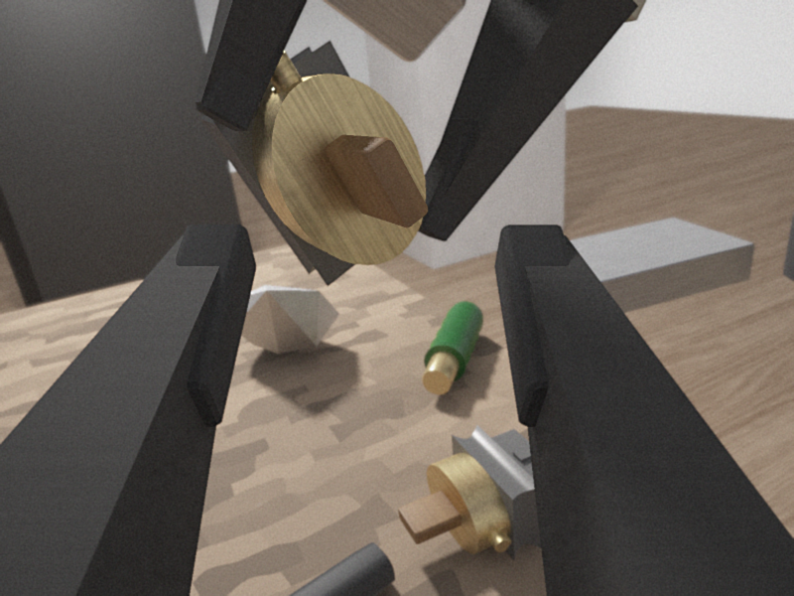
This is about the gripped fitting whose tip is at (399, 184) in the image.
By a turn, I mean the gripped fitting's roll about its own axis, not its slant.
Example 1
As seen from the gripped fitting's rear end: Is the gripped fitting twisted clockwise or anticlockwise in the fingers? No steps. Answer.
Anticlockwise
